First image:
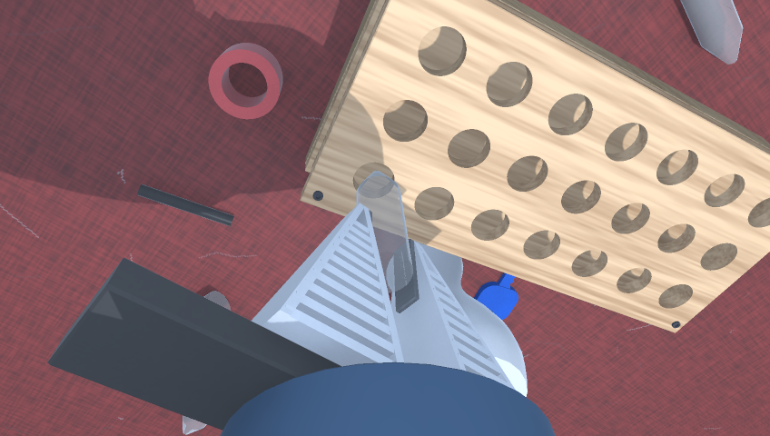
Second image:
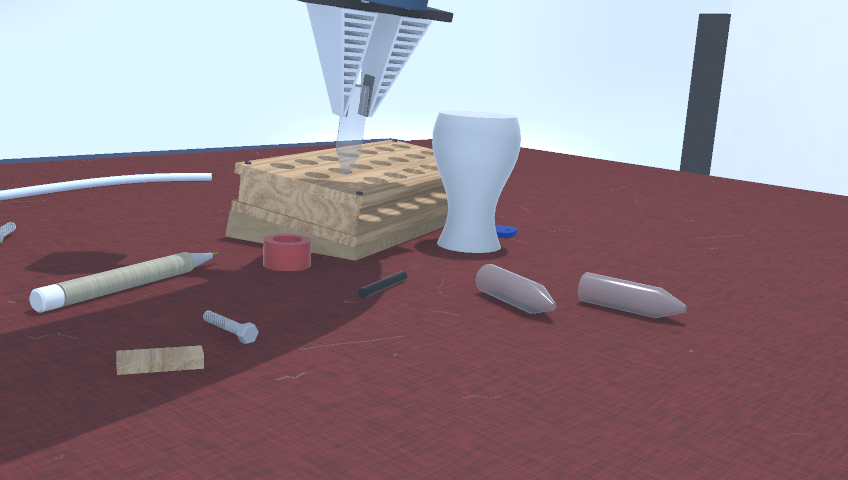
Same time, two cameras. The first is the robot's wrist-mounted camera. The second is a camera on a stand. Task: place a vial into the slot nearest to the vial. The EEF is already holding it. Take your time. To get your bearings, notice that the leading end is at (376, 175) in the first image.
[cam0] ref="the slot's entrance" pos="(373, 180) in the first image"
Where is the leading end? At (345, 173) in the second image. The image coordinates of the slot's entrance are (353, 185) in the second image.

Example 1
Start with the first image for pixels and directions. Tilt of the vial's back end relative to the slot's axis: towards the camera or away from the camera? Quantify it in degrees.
0 degrees

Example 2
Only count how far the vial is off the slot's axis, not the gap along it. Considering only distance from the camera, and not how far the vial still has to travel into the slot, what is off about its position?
It is too close to the camera

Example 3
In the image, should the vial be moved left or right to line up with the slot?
Left

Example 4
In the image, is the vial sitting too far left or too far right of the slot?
Right

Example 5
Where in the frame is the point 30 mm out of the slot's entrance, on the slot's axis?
(377, 226)

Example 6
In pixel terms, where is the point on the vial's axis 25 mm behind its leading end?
(380, 213)

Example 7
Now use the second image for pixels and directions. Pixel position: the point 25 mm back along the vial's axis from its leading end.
(350, 133)

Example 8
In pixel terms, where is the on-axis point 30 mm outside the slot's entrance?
(360, 137)

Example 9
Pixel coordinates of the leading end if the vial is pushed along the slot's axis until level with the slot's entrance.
(344, 183)

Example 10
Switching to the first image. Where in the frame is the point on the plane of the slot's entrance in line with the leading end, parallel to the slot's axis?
(376, 166)

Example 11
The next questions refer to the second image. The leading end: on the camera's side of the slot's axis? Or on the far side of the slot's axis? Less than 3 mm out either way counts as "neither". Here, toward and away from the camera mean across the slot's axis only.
neither

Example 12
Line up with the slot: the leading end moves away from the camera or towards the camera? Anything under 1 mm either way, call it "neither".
towards
